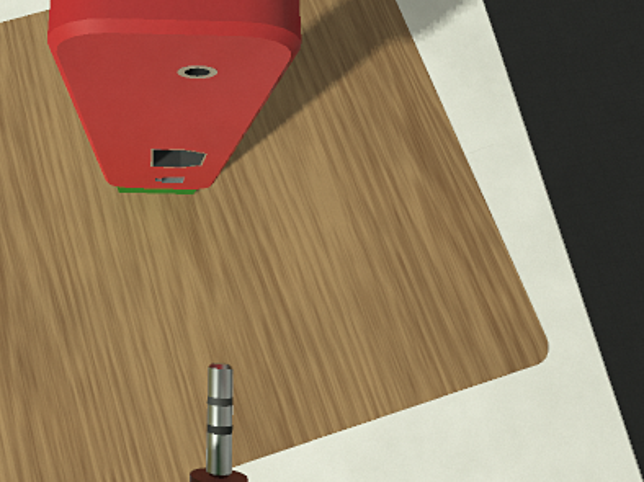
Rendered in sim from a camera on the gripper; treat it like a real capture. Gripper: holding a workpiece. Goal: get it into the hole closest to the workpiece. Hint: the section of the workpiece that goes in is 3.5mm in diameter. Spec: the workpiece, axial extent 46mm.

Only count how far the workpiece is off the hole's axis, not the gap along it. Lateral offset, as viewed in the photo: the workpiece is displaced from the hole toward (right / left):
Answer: Right
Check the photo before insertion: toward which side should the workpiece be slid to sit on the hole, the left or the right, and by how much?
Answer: The left, 3.5 mm
